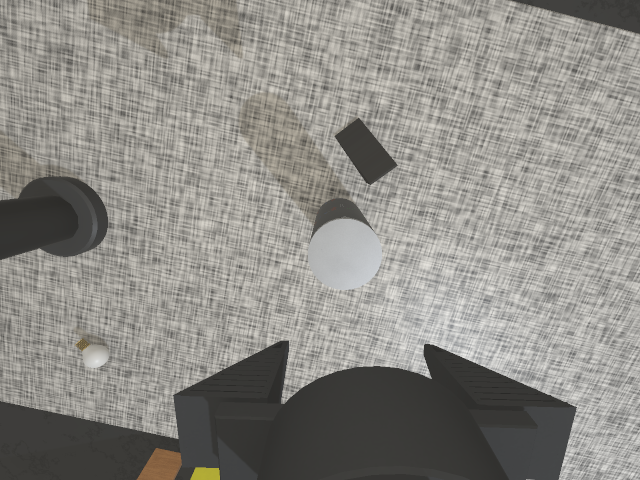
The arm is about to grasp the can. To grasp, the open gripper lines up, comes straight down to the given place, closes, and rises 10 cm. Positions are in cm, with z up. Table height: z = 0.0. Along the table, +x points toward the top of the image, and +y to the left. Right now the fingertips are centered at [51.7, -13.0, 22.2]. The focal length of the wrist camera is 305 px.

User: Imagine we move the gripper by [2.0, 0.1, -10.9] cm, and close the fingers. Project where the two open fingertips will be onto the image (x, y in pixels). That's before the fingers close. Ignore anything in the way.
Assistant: [305, 242] and [383, 243]

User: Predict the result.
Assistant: It's held firmly, and lifts cleanly.

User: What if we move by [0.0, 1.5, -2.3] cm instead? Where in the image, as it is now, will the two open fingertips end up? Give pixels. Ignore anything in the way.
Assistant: [266, 319] and [381, 322]

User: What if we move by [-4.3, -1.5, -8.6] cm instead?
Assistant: [325, 331] and [405, 332]
